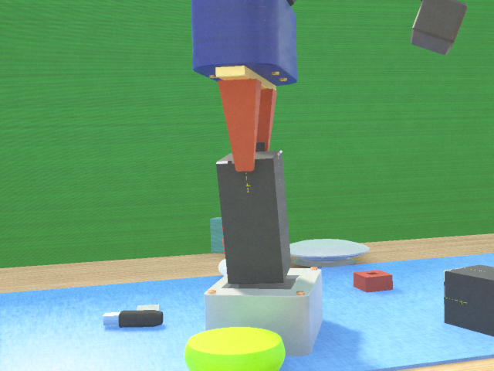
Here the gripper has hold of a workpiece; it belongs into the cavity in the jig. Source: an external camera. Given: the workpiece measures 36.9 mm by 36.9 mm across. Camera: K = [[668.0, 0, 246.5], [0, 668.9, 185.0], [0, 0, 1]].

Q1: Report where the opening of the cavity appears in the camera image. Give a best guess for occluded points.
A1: (261, 281)

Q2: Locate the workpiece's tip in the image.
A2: (260, 274)

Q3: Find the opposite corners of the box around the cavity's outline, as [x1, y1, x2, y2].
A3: [224, 275, 296, 288]

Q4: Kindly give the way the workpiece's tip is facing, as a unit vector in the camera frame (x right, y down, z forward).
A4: [0.09, 0.98, 0.17]

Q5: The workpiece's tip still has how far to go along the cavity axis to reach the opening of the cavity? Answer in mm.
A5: 4.0 mm

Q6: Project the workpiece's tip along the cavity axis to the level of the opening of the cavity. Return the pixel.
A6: (260, 280)

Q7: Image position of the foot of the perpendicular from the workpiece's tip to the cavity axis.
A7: (261, 275)

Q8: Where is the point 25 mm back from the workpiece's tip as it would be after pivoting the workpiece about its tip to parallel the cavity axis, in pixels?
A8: (259, 237)

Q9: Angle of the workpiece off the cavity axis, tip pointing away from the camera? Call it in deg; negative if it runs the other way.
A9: 7

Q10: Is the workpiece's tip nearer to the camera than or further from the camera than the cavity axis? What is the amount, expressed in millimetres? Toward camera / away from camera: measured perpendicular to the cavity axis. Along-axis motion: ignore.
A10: Unclear from this view: somewhere between 3.0 mm nearer and 11.0 mm further. I'd look again from closer, or from another side.

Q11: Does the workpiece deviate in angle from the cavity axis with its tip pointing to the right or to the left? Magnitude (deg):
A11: 3° right

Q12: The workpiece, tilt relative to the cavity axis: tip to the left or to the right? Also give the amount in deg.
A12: 3° right
